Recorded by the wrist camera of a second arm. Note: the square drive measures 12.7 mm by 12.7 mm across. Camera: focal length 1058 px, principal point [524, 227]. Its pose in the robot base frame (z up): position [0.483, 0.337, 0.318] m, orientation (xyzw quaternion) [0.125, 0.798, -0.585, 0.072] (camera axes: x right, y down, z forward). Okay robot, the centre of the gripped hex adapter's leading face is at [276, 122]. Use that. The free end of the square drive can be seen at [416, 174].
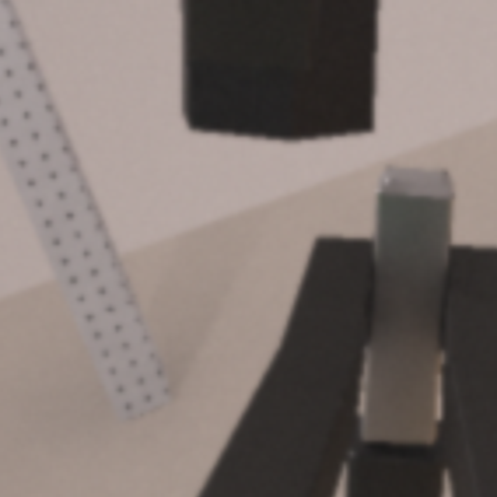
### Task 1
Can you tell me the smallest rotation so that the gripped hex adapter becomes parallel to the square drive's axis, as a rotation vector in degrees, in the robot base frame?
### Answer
[-1, -1, 0]
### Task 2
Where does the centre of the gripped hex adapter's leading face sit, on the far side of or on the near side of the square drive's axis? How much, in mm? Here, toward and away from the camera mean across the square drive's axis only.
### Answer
Hard to tell from this view: probably between 16.0 mm to the near side and 5.0 mm to the near side. I'd look again from closer, or from another side.
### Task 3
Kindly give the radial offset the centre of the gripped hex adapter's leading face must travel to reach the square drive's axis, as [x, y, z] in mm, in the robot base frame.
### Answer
[-20.5, -12.8, -7.8]
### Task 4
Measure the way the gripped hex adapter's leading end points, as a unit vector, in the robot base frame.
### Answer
[0.34, 0.02, -0.94]
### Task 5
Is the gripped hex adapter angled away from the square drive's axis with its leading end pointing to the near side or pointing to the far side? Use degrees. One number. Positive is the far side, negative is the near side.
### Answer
-1
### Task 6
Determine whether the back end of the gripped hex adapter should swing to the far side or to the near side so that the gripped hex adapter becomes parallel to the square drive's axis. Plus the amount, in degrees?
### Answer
Near side, 1°
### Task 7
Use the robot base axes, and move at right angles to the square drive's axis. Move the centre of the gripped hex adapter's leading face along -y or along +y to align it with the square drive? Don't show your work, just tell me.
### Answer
-y
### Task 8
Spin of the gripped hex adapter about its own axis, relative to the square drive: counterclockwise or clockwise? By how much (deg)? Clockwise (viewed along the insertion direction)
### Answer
Counterclockwise, 16°
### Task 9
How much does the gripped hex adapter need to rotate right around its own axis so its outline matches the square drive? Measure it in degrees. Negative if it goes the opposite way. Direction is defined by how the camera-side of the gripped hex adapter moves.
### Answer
-16
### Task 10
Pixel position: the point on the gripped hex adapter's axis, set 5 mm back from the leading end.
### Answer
[277, 89]
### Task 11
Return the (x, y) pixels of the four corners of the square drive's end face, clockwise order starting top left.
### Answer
[386, 164], [447, 169], [448, 184], [383, 179]
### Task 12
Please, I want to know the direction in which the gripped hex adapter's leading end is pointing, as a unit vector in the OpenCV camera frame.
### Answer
[-0.08, 0.96, 0.26]
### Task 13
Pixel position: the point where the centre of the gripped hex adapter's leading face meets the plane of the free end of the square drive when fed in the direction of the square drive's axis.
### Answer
[274, 184]
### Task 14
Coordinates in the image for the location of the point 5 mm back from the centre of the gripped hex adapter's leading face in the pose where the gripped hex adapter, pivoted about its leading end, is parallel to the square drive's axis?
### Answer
[277, 89]
